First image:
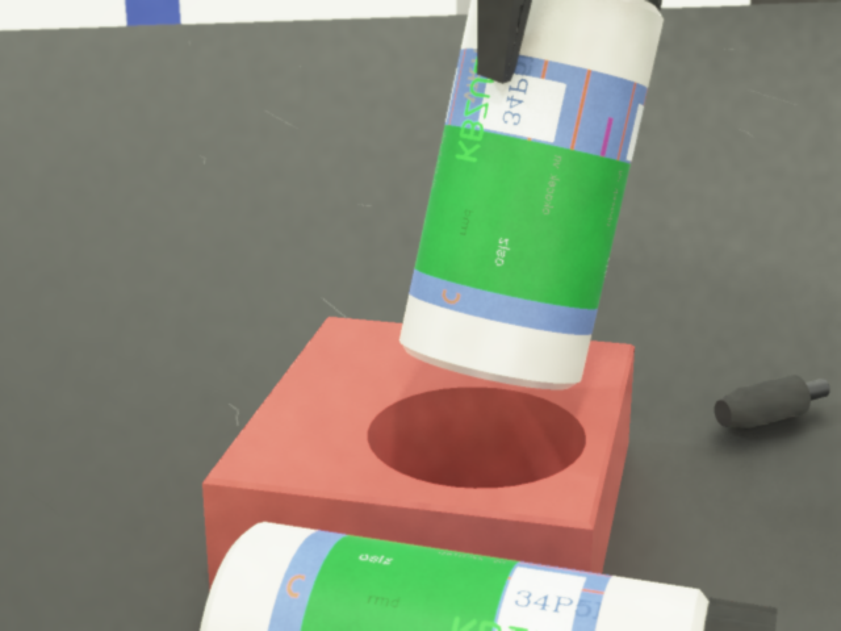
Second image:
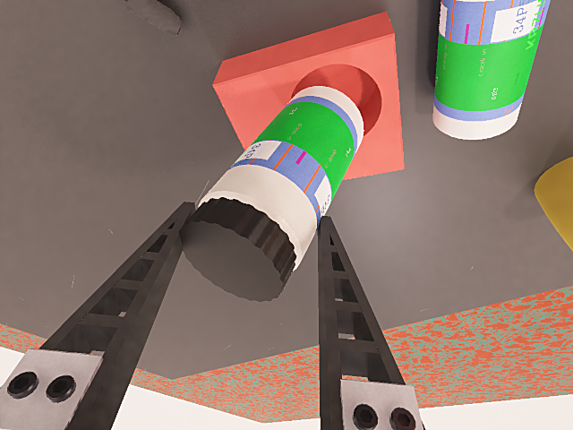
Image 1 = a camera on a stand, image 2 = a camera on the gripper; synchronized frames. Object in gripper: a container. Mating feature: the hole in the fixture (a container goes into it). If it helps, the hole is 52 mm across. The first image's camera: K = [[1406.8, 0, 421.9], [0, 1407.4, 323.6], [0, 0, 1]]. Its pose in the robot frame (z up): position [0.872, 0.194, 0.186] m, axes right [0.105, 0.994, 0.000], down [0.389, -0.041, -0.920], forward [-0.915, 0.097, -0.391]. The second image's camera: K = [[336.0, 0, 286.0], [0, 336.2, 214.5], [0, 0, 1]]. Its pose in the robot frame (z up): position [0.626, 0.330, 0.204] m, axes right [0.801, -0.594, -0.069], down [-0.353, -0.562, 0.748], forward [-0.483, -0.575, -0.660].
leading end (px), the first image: (488, 367)
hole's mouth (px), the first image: (476, 434)
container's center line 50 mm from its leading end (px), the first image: (534, 159)
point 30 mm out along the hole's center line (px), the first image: (478, 317)
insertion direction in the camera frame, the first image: [0.00, 0.92, 0.39]
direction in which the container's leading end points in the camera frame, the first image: [-0.21, 0.97, 0.12]
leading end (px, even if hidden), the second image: (324, 124)
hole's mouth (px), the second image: (334, 109)
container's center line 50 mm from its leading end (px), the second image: (287, 179)
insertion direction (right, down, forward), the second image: [0.07, -0.75, 0.66]
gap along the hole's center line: 15.0 mm
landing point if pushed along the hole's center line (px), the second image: (324, 109)
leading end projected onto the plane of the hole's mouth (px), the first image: (487, 424)
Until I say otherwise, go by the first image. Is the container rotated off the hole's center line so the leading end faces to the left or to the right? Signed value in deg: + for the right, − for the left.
-11
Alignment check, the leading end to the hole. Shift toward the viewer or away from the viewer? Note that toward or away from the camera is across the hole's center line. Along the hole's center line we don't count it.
toward
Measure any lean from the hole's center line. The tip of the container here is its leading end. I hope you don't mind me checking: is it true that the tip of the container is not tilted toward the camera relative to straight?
No
